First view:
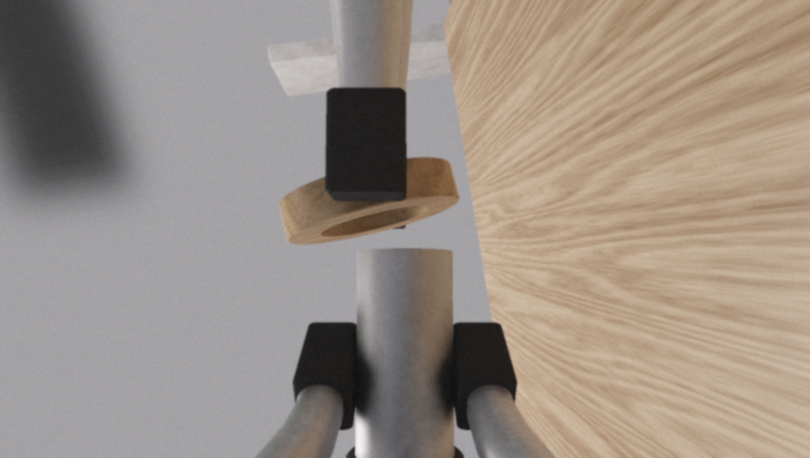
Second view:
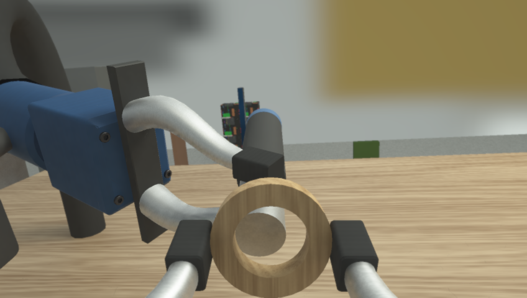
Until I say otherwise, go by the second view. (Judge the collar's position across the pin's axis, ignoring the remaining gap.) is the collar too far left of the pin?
no

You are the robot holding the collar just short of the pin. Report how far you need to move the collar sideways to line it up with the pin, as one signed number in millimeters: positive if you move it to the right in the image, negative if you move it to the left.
-3.9 mm

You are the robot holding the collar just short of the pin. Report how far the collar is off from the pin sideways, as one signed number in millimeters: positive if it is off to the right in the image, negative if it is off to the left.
+3.9 mm

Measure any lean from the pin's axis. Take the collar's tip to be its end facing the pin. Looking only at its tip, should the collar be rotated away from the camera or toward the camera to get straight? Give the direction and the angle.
Toward the camera, 14.2°

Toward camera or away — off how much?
6.3 mm toward the camera.

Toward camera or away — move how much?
6.3 mm away from the camera.

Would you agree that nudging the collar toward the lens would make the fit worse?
Yes
